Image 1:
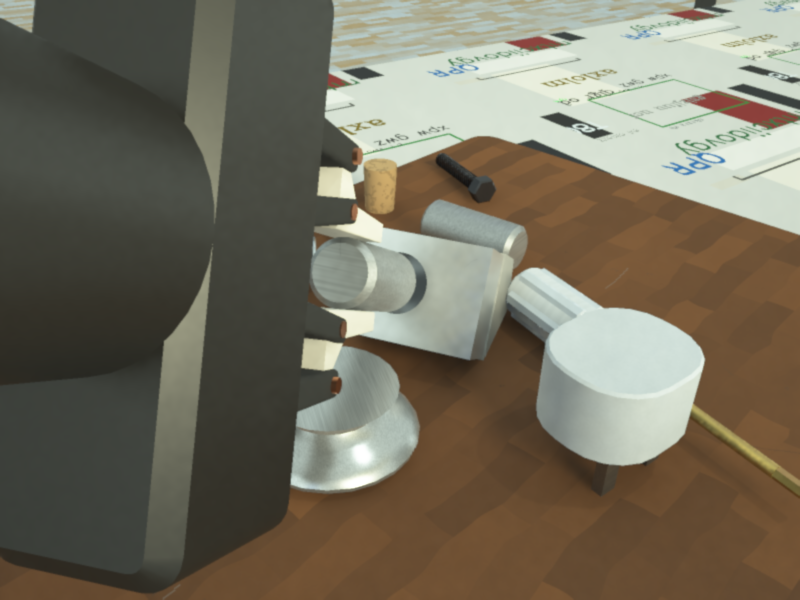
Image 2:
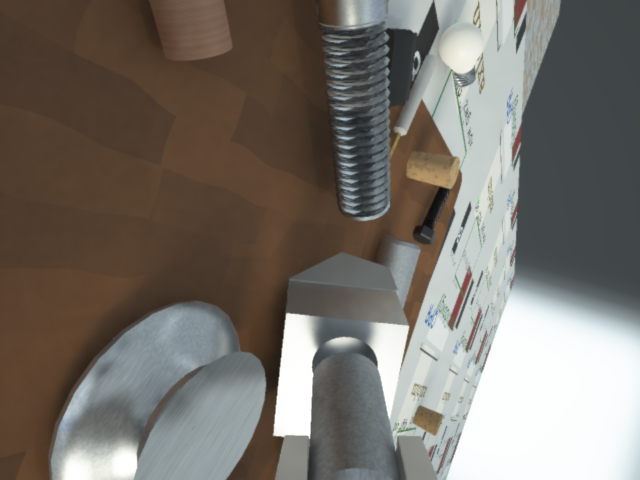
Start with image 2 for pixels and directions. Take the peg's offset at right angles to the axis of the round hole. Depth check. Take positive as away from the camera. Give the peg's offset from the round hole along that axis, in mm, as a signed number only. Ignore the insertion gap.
-1
